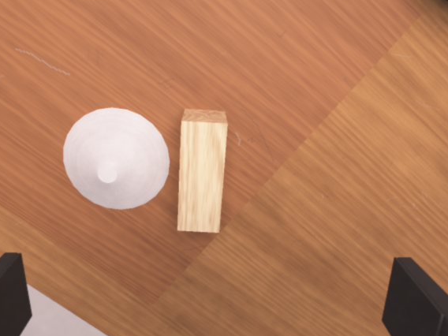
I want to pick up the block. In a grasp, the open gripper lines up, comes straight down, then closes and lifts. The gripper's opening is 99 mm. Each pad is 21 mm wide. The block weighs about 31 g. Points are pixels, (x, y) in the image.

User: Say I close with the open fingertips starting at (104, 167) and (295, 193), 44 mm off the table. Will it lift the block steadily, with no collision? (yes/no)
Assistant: no
